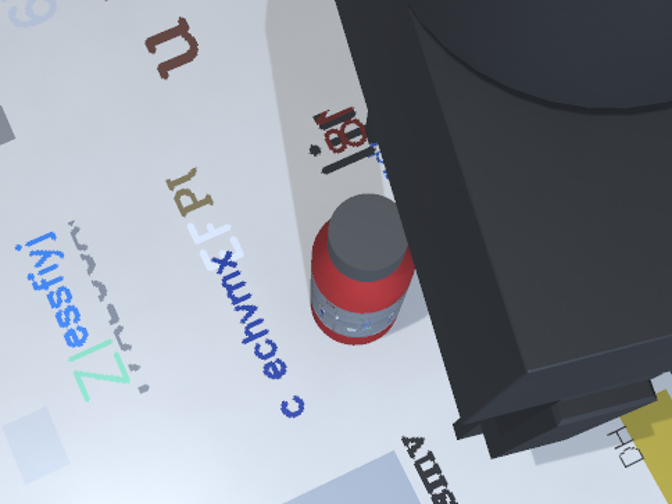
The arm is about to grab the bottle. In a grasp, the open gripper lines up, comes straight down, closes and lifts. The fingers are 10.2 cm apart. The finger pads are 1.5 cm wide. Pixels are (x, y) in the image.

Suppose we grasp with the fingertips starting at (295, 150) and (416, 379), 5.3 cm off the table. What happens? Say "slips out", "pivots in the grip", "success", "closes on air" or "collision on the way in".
success
